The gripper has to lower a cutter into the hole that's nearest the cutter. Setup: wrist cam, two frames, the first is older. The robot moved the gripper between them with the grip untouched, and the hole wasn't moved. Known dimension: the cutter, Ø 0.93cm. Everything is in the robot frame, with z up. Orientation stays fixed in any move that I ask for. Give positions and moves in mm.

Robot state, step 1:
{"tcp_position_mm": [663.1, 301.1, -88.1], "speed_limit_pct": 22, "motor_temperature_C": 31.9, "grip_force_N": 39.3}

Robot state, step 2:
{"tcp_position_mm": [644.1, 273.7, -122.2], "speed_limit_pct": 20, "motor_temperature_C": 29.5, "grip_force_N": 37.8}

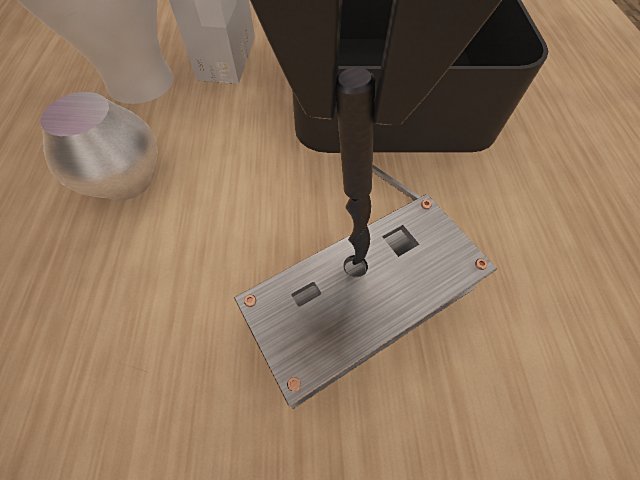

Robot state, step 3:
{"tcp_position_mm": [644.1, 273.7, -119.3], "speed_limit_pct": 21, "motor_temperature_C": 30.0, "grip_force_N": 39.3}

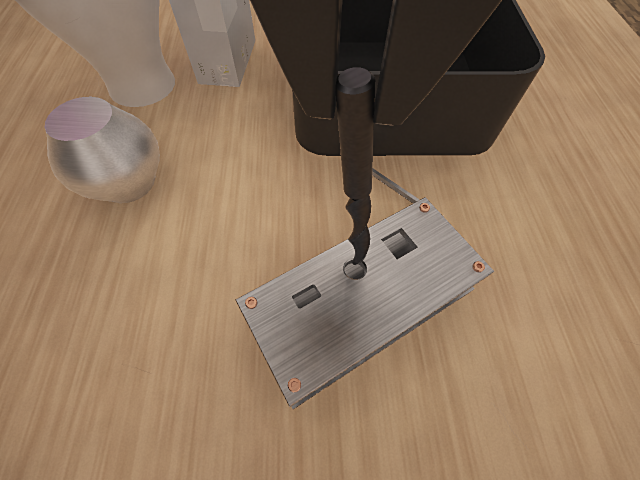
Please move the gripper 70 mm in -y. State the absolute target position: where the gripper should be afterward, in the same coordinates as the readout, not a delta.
[644.1, 203.7, -119.3]
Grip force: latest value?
39.3 N
